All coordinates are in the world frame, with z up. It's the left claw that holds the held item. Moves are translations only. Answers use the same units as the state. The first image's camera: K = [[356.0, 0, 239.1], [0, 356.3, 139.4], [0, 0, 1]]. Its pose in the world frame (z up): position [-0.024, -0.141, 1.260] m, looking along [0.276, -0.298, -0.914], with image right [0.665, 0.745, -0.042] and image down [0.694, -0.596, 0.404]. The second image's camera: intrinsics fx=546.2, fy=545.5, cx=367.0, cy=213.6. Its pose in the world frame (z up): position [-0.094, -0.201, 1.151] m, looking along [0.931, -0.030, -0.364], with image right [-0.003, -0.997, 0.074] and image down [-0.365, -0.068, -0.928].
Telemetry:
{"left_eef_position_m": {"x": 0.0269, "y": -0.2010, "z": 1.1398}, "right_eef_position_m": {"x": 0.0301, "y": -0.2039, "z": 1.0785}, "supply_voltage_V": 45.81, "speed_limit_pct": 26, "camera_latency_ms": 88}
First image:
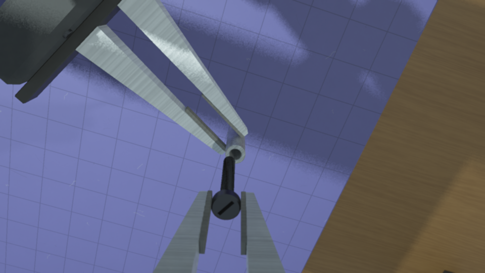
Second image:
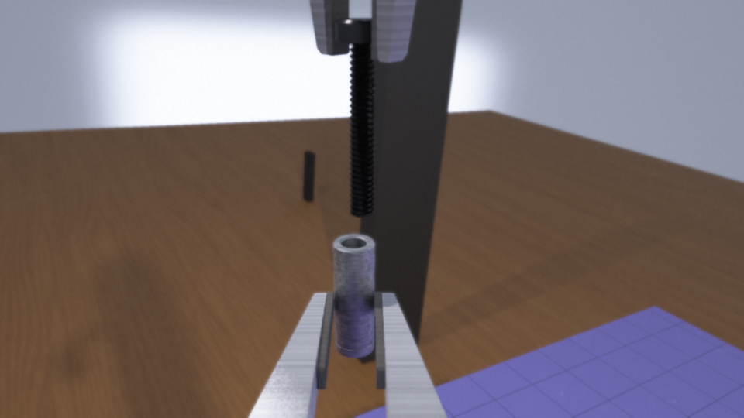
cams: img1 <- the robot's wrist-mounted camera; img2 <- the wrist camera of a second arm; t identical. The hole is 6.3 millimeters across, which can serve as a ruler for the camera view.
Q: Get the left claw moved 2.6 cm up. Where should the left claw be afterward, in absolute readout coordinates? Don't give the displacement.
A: {"x": 0.0269, "y": -0.2010, "z": 1.1658}
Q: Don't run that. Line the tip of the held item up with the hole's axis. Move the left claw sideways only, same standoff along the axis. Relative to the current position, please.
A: {"x": 0.0020, "y": 0.0020, "z": -0.0001}
